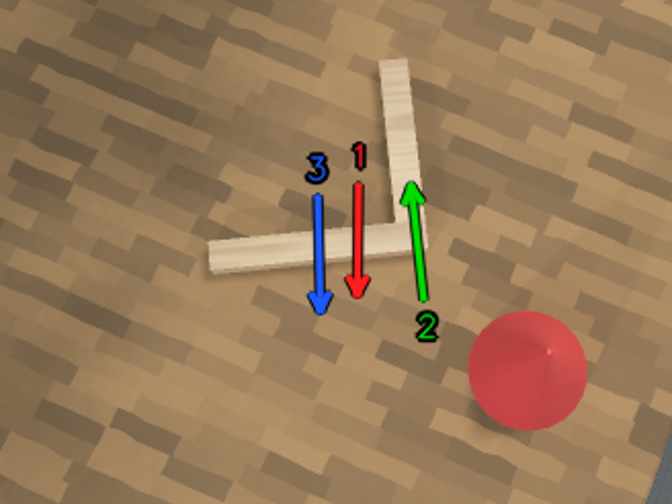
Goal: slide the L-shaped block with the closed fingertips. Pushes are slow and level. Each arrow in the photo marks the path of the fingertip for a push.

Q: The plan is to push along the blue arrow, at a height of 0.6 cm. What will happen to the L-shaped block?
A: It slides, and turns counterclockwise by about 15° (seen from above).
